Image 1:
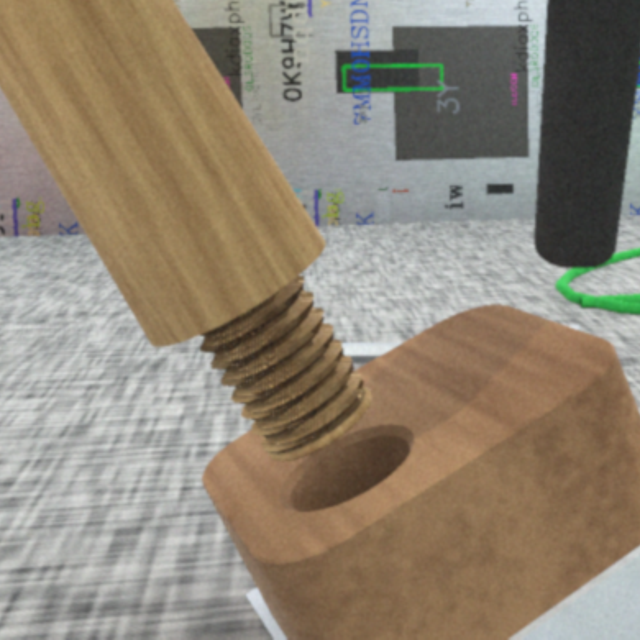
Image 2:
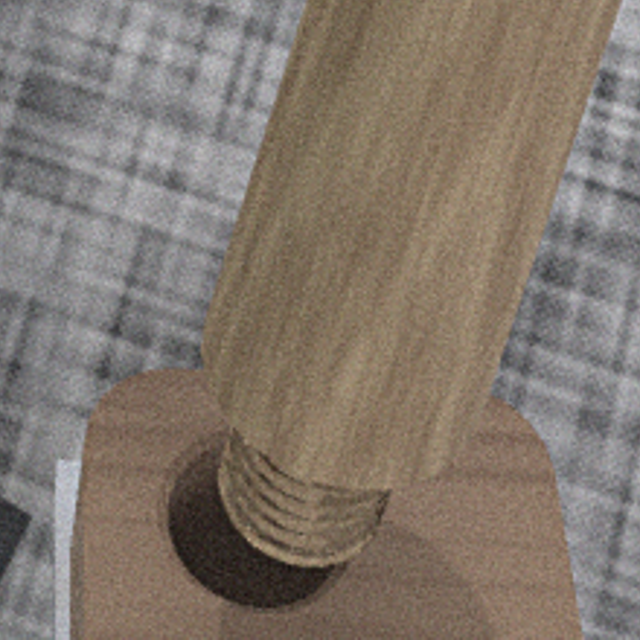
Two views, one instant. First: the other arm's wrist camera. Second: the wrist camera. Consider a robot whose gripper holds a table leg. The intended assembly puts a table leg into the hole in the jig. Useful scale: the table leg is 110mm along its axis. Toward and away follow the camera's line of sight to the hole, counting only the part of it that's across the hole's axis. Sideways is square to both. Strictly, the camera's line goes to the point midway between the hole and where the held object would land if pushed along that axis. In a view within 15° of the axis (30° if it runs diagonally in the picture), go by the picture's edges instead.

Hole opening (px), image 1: (346, 466)
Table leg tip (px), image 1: (321, 426)
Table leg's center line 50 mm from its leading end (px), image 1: (116, 90)
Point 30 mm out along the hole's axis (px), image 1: (248, 262)
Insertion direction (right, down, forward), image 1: [0.37, 0.89, 0.27]
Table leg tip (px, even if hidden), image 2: (298, 494)
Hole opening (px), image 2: (255, 518)
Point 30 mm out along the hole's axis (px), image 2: (296, 357)
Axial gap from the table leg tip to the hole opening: 0.51 cm
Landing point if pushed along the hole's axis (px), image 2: (291, 519)
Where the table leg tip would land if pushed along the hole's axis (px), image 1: (337, 459)
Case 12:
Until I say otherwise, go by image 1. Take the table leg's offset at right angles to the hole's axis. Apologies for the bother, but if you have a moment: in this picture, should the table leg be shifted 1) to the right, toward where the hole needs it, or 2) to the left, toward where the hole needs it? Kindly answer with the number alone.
1
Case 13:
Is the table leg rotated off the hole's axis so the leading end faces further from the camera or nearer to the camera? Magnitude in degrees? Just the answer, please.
Nearer, 2.2°
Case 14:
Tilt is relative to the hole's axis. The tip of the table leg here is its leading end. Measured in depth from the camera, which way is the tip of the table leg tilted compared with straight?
Toward the camera
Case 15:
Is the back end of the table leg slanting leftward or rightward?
It slants leftward.
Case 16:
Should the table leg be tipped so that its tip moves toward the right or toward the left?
Its tip should move toward the left.
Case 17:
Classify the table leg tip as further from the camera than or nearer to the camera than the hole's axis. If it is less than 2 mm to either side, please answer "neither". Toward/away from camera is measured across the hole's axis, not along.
Further
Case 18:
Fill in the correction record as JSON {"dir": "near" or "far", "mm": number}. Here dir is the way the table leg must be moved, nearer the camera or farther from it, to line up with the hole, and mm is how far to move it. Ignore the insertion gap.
{"dir": "near", "mm": 3.4}
